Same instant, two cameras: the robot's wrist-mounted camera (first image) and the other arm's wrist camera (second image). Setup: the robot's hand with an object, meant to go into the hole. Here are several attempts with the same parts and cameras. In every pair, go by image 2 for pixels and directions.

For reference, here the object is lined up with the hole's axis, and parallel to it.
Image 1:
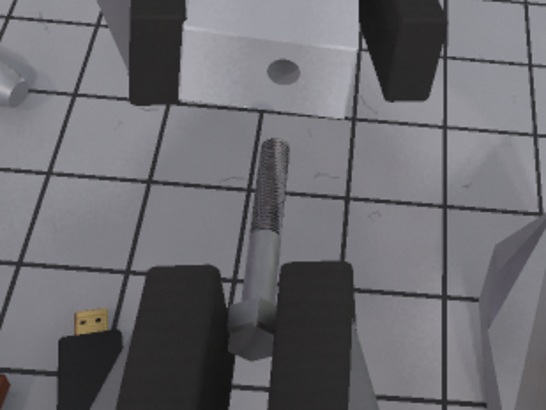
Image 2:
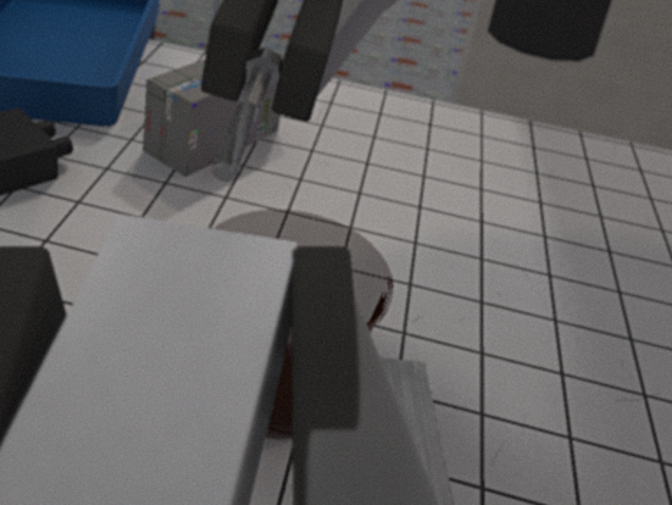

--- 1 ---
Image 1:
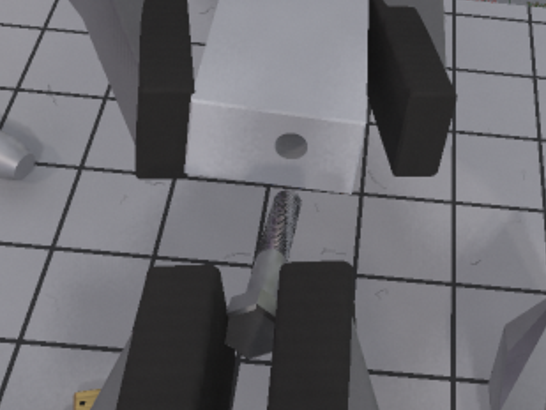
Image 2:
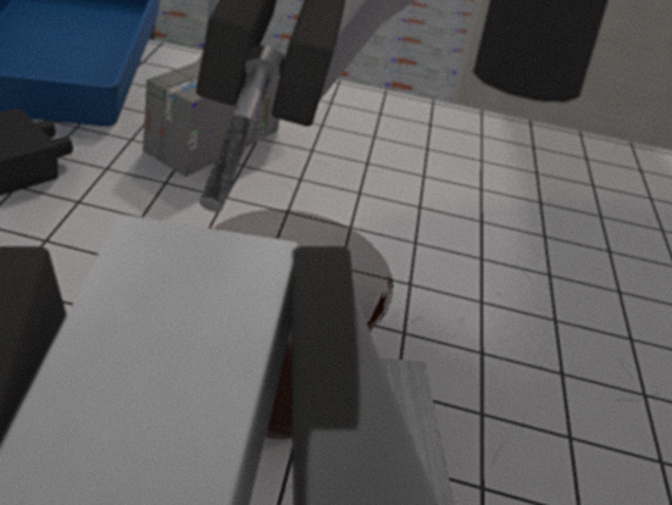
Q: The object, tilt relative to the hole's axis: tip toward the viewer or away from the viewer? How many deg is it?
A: away, 15°
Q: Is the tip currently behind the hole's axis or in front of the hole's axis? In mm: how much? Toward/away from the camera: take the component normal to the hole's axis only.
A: behind, 2 mm
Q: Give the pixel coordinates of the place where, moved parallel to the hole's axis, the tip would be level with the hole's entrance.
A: [190, 258]
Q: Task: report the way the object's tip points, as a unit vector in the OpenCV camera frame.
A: [-0.27, 0.77, -0.58]

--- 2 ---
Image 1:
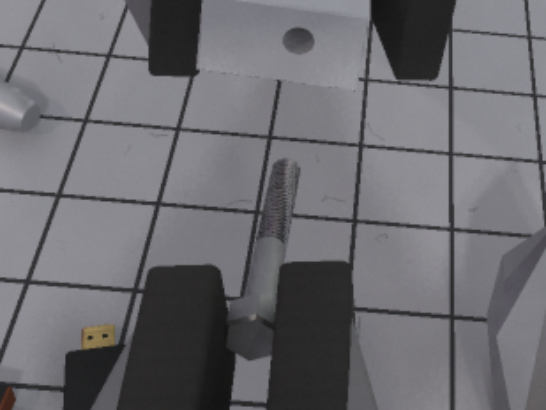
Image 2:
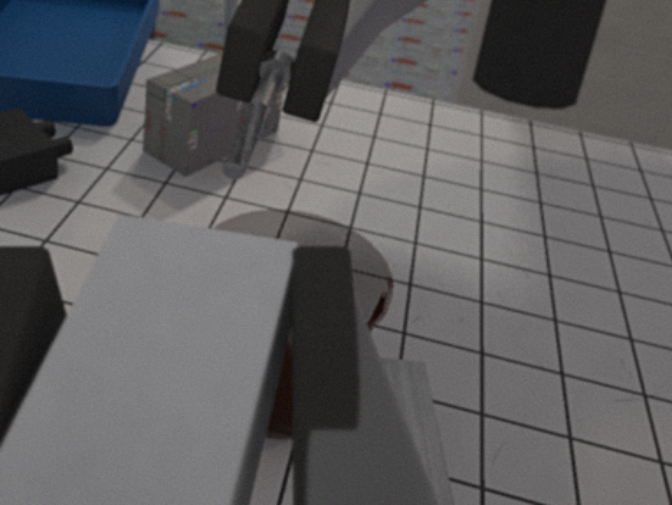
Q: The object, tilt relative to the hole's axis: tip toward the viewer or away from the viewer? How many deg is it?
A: away, 3°
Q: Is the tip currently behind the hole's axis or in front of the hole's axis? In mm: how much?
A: behind, 6 mm
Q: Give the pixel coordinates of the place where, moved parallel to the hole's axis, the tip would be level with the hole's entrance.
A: [192, 279]
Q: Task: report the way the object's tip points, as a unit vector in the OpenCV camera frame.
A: [-0.25, 0.63, -0.73]

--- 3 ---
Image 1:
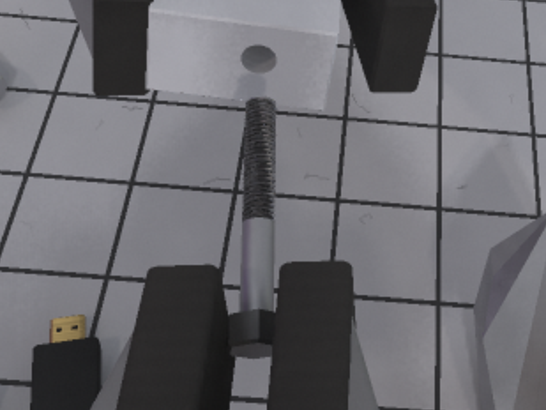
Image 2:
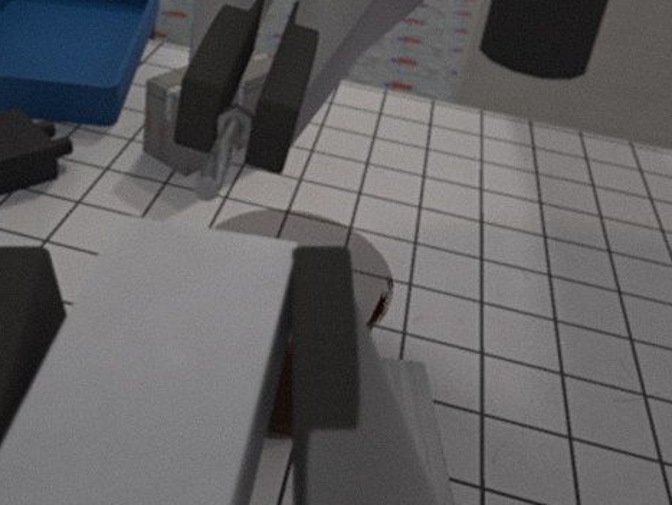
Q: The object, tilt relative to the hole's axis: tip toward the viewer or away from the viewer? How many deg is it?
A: toward, 21°
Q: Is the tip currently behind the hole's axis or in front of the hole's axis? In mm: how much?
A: in front, 1 mm
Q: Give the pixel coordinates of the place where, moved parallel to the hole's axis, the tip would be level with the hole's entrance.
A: [184, 244]
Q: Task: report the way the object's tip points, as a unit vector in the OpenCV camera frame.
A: [-0.09, 0.31, -0.95]

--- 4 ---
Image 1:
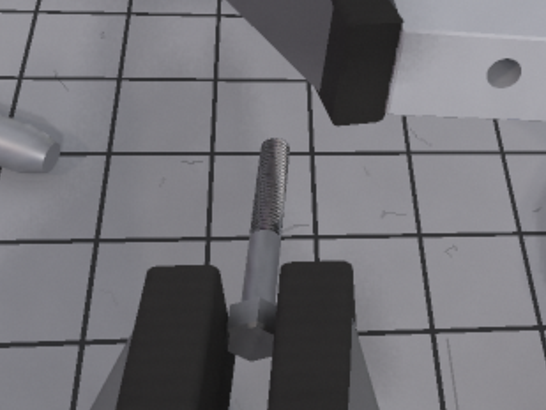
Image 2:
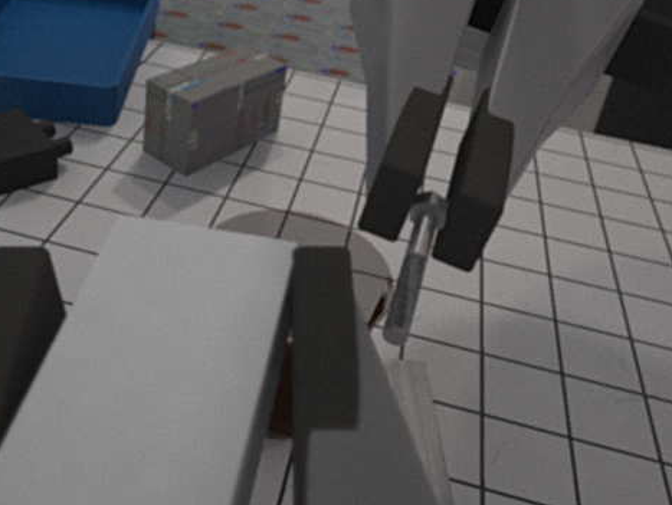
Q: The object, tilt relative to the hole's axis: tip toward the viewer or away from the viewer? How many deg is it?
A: toward, 4°
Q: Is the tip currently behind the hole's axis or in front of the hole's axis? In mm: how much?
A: behind, 9 mm
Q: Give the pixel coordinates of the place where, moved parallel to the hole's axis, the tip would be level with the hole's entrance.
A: [393, 343]
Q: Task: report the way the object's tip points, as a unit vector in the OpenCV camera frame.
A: [-0.32, 0.52, -0.79]
